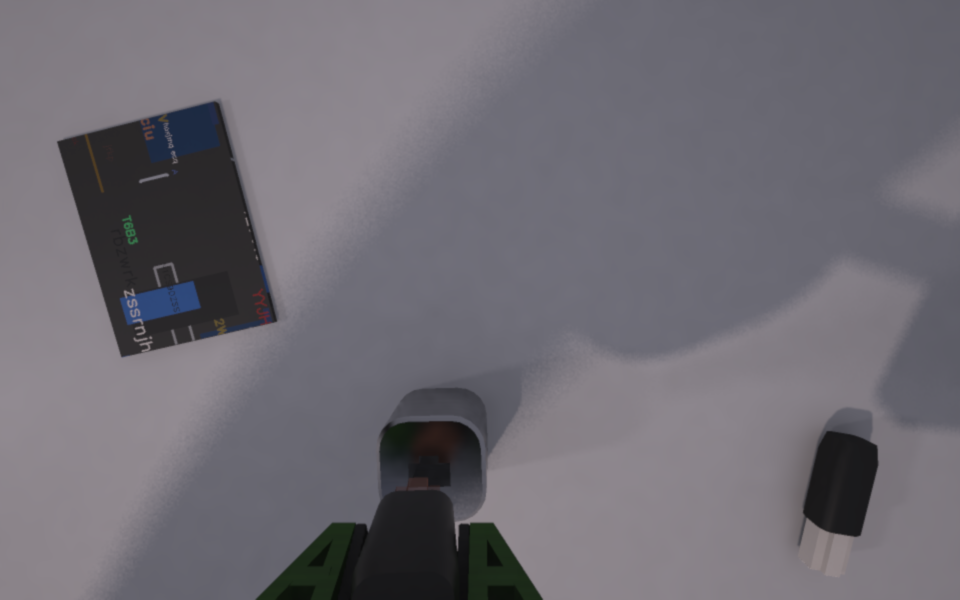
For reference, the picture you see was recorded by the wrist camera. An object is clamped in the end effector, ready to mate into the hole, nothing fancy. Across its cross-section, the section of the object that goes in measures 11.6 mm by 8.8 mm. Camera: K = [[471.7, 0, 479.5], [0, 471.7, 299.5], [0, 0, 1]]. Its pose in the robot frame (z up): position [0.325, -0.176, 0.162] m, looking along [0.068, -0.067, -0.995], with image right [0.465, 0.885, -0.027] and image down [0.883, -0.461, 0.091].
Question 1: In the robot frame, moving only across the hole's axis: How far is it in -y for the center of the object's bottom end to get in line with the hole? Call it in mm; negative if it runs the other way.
-2
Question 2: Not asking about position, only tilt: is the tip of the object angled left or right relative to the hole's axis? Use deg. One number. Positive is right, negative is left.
-3
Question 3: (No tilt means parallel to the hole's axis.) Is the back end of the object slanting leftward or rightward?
It slants rightward.
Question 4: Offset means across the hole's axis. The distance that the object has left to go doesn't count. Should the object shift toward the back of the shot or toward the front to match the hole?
Toward the front
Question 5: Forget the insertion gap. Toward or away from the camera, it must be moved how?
Toward the camera
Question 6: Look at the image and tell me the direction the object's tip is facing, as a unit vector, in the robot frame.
[0.10, -0.18, -0.98]
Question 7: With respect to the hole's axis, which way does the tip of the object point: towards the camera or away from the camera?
Away
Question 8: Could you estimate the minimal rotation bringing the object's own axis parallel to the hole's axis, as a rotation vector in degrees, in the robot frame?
[11, 6, 0]
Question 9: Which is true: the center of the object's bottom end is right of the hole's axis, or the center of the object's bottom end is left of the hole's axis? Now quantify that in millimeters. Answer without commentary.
Left, 1 mm
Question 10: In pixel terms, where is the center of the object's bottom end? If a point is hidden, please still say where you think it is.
(418, 498)
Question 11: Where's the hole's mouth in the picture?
(429, 475)
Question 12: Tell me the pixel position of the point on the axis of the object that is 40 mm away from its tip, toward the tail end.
(408, 571)
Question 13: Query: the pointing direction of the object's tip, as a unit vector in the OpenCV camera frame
[-0.09, 0.09, 0.99]
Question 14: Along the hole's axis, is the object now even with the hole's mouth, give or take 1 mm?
No
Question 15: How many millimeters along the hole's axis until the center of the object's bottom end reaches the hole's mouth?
12 mm
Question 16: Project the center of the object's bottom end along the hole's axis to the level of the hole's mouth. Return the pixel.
(424, 477)
